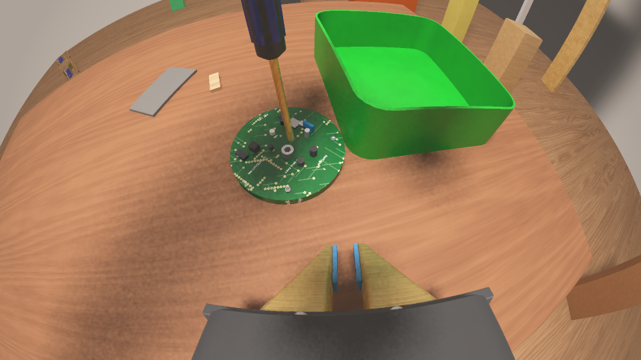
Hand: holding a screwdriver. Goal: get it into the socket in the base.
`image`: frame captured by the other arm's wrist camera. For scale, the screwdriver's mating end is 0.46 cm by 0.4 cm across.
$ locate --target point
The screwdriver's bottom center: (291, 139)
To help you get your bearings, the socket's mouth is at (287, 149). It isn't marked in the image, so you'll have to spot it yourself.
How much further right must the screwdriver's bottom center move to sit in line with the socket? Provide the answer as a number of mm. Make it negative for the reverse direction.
-3.4
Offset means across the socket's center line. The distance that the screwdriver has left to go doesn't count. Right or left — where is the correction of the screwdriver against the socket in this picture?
Left
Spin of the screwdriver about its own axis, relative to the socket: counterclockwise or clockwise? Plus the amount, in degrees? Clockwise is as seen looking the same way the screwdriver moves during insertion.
Can't tell exactly from this view: somewhere between 32° clockwise and 15° counterclockwise. I'd look again from closer, or from another side.
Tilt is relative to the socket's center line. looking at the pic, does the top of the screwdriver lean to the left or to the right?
left
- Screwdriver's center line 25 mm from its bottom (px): (285, 113)
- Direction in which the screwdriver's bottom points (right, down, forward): [0.05, 0.49, 0.87]
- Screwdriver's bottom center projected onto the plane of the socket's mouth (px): (292, 149)
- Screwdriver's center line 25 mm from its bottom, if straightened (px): (288, 113)
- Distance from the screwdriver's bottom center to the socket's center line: 3.6 mm
